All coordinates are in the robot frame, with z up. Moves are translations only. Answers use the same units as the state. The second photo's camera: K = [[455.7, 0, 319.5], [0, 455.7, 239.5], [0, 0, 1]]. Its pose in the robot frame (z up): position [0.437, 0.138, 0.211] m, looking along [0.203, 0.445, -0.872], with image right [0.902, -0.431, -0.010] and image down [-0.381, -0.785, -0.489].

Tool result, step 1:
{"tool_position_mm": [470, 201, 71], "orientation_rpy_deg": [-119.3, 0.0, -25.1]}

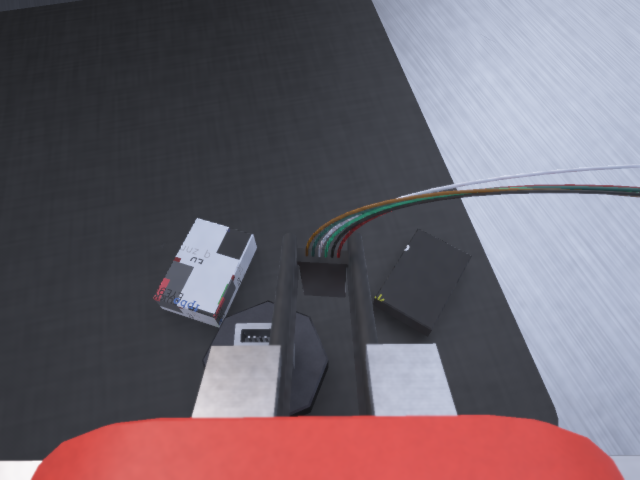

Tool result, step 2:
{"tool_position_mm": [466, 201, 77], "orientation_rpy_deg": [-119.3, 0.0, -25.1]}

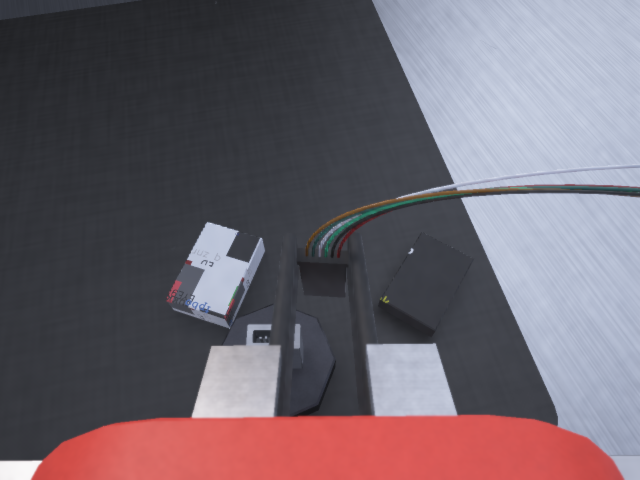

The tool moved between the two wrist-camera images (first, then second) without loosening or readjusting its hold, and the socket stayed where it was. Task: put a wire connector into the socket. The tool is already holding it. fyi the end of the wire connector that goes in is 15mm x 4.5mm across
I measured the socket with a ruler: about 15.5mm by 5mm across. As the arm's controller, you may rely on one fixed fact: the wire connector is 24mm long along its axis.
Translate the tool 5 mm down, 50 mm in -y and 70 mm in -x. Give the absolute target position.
[396, 151, 72]
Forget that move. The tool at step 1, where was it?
[470, 201, 71]
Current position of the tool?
[466, 201, 77]
